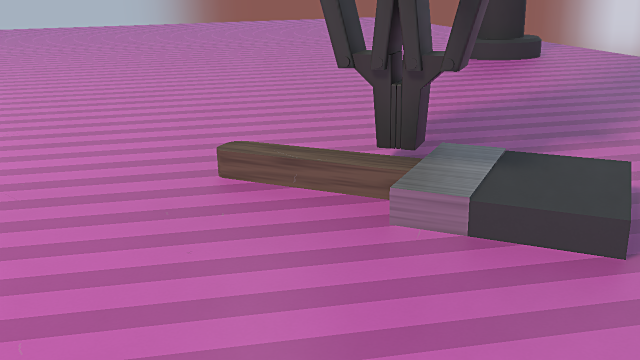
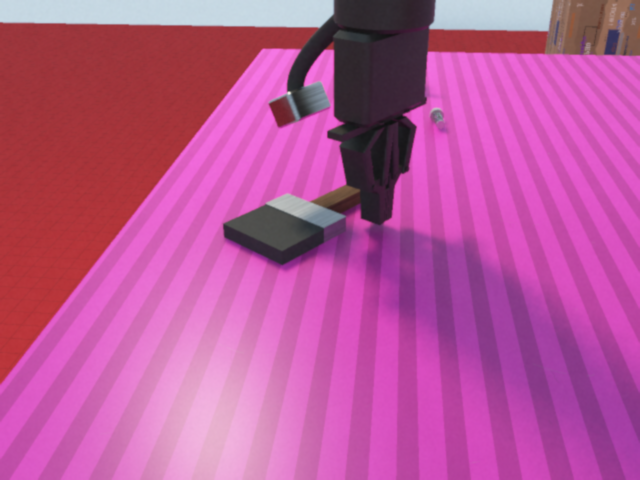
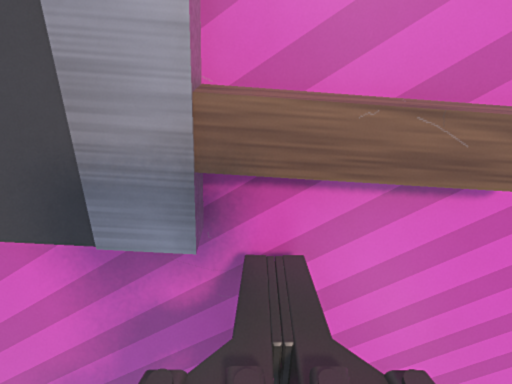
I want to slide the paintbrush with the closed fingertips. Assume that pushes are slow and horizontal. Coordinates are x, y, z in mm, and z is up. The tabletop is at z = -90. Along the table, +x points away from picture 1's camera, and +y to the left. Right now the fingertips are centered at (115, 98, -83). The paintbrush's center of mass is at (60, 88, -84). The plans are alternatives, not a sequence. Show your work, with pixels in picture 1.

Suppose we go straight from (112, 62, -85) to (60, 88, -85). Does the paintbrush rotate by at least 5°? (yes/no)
Center of mass: (445, 182)
Path: (480, 147) to (447, 184)
Looking along the push, its line passes 1 mm left of the center of mass.
That leaves almost no lever to turn it.
Answer: no

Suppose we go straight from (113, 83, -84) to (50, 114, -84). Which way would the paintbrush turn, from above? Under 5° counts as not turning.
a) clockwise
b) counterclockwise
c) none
Center of mass: (445, 182)
Path: (433, 146) to (378, 192)
Looking along the push, its line passes 19 mm right of the center of mass.
Pushing on the right turns it counterclockwise.
Answer: b

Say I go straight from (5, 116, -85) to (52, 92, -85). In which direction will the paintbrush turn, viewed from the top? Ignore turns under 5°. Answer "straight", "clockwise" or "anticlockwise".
Center of mass: (445, 182)
Path: (385, 247) to (440, 193)
Looking along the push, its line passes 1 mm right of the center of mass.
That leaves almost no lever to turn it.
Answer: straight

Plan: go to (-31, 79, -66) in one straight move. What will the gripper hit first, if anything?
Path of the gripper's tip: (401, 144) to (572, 234)
Height above the table: 7 mm to 24 mm
After 24 mm, a finger hits the paintbrush at (432, 151).
Answer: The paintbrush

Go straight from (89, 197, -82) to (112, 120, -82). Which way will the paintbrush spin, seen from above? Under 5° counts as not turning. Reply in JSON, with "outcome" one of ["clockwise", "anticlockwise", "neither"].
Center of mass: (445, 182)
Path: (168, 163) to (352, 145)
Looking along the push, its line passes 59 mm left of the center of mass.
Pushing on the left turns it clockwise.
Answer: {"outcome": "clockwise"}

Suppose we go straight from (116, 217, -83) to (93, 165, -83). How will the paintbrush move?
Center of mass: (445, 182)
Path: (137, 150) to (247, 161)
The line of the push goes through the center of mass.
That leaves almost no lever to turn it.
Answer: It slides along with almost no turn.
